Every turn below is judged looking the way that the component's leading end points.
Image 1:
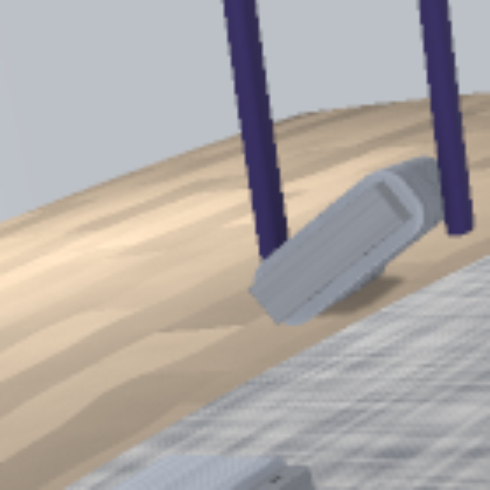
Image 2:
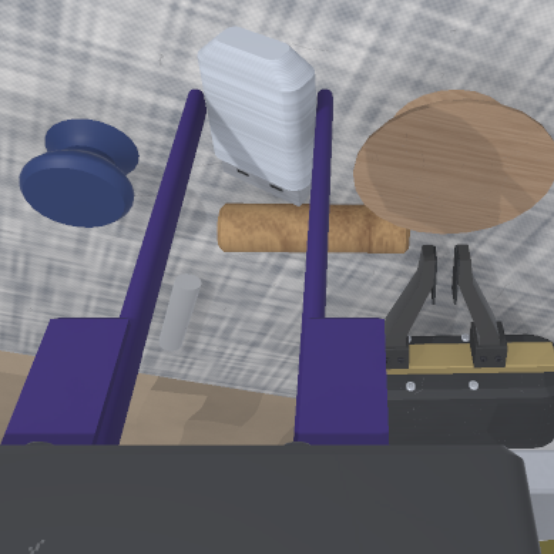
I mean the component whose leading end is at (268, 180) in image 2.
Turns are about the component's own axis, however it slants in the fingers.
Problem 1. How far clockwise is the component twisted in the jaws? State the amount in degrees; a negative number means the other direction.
31
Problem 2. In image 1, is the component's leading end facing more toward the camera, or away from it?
Toward
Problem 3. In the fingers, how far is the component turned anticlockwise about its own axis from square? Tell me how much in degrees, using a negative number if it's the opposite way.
-31
